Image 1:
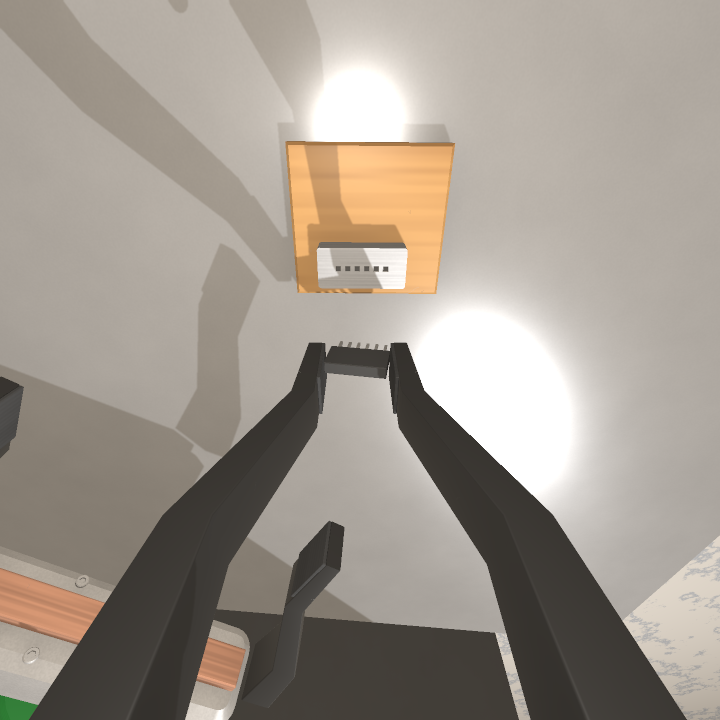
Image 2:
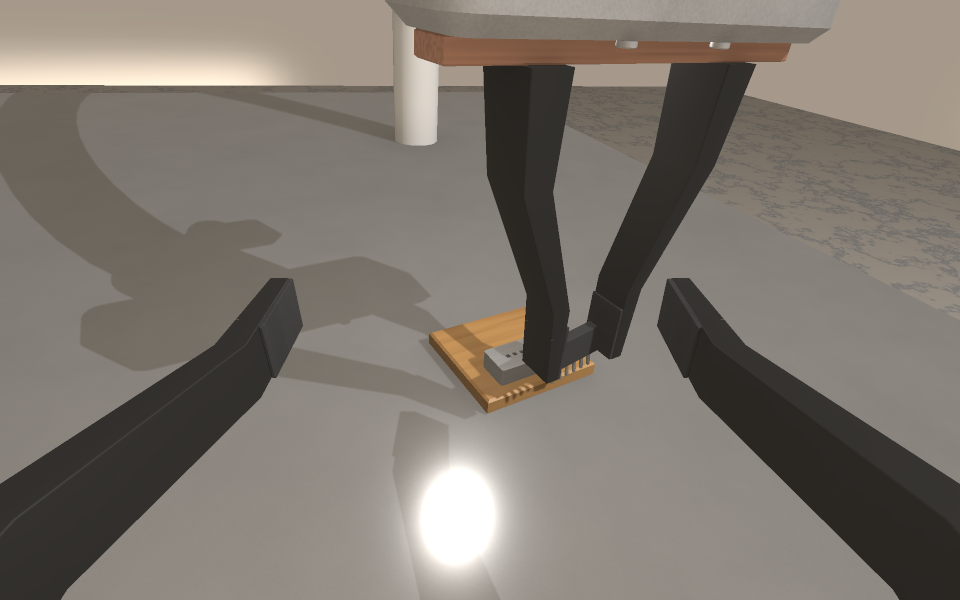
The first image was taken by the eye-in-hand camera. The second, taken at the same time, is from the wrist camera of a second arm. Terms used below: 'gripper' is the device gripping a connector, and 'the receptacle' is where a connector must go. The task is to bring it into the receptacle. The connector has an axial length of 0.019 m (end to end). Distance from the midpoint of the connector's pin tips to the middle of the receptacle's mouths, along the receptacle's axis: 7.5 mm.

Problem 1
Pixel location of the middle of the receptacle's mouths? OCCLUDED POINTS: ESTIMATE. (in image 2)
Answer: (525, 350)
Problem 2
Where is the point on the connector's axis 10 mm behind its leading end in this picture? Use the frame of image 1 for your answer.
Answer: (359, 357)
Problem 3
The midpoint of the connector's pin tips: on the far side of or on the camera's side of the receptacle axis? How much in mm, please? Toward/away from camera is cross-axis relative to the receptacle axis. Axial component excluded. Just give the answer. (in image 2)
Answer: 20 mm to the camera's side
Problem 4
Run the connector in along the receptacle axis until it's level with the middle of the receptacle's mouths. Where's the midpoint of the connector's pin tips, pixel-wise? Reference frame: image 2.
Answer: (567, 387)
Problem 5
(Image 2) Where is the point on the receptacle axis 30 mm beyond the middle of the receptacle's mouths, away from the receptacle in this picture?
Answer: (533, 290)
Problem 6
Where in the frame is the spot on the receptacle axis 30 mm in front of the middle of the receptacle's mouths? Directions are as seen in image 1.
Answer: (362, 300)
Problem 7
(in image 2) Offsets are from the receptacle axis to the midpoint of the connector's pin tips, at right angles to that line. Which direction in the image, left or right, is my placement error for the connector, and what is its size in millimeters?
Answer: Right, 19 mm
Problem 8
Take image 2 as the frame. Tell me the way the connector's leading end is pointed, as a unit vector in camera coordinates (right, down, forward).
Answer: [0.09, 0.80, 0.59]
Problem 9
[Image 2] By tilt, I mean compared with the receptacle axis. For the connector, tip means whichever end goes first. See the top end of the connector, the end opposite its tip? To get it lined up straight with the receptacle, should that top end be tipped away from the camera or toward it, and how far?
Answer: Away from the camera, 6 degrees.
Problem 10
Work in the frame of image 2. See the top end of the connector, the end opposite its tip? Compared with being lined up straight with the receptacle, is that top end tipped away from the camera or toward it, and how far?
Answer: Toward the camera, 6 degrees.
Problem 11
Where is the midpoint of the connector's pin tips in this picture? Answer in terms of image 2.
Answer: (570, 373)
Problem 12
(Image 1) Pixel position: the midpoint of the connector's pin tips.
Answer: (363, 344)
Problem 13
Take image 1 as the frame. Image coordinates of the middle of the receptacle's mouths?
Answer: (361, 268)
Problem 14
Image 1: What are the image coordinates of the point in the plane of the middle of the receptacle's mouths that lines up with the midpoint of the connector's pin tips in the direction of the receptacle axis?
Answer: (363, 335)
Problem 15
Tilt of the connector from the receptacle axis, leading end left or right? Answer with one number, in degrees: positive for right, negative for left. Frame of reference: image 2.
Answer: 8
